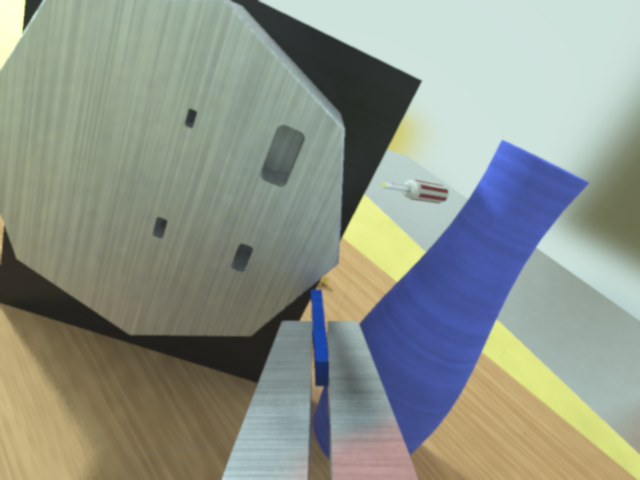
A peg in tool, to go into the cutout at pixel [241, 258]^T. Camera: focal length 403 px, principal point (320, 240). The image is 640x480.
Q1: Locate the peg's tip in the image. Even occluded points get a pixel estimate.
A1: (316, 300)

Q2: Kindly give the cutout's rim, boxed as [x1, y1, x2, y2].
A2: [229, 242, 254, 273]

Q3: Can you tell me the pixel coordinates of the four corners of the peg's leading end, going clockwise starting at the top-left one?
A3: (311, 289), (321, 288), (321, 311), (311, 312)

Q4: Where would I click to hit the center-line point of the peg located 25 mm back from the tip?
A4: (321, 366)

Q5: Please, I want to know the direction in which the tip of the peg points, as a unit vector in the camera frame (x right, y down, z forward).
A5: [-0.05, -0.41, 0.91]

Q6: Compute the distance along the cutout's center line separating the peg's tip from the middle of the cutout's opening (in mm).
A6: 2 mm

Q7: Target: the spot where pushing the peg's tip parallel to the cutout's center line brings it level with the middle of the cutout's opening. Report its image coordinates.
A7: (316, 295)

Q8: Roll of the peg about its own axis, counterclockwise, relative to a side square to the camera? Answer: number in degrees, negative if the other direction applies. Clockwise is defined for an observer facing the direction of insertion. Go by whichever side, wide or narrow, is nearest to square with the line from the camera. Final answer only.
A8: -3.4

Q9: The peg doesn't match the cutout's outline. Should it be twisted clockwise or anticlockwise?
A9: clockwise

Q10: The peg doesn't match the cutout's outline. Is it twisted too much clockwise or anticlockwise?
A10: anticlockwise

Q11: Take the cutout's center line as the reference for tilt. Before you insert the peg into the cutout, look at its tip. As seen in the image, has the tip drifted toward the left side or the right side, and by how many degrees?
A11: The left side, 2.3 degrees

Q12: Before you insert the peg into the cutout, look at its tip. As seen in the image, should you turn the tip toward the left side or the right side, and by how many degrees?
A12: The right side, 2.3 degrees

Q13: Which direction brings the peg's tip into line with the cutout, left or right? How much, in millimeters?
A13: left, 21 mm

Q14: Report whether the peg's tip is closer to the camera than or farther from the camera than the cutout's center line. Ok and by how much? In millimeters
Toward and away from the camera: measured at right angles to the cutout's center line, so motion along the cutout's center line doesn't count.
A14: farther, 8 mm

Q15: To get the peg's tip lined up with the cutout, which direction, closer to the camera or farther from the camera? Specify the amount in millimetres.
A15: closer, 8 mm

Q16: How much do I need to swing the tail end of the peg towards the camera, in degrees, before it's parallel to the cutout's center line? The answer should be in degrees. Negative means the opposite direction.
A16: -2.7

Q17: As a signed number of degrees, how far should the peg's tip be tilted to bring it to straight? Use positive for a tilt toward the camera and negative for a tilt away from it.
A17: +2.7°

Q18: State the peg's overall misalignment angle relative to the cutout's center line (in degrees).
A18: 3.6°
